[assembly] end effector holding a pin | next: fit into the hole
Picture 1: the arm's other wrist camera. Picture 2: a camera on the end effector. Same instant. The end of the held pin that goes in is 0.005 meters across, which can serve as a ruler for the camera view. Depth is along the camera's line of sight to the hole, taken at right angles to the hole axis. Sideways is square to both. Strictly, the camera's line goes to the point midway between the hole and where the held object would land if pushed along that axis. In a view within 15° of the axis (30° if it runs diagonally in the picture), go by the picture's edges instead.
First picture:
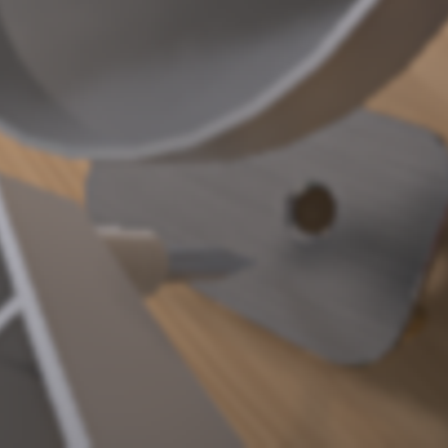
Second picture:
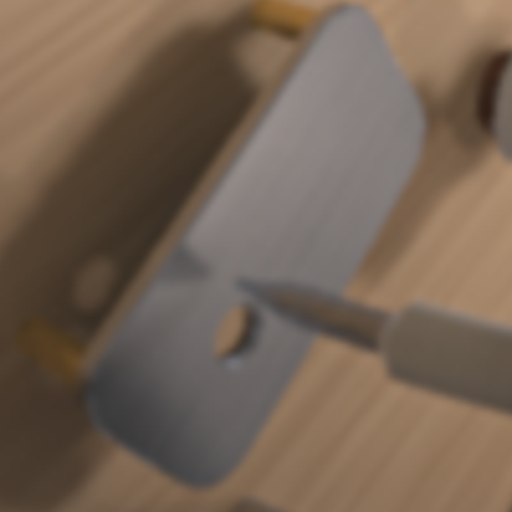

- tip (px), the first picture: (254, 262)
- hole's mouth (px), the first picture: (309, 211)
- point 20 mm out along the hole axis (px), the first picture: (210, 218)
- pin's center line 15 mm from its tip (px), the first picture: (175, 265)
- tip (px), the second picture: (236, 282)
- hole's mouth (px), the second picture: (238, 335)
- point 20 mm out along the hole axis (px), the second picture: (389, 398)
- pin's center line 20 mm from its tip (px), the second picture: (400, 338)
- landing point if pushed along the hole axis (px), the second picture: (221, 275)
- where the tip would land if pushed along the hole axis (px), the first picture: (264, 261)
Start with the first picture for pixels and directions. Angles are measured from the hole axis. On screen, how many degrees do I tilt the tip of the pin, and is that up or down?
2.5°, up
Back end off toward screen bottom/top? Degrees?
Toward screen top, 2.5°
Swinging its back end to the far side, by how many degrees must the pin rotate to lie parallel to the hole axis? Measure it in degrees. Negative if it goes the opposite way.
-2.2
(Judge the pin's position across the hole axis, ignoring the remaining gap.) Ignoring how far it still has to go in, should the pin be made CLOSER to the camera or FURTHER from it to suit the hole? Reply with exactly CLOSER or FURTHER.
CLOSER
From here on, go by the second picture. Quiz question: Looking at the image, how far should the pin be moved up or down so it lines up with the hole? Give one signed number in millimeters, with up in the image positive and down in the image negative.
-5.8 mm
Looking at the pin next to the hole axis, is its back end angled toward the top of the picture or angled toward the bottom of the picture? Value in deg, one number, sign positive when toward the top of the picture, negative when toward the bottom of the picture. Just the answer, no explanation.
2.7
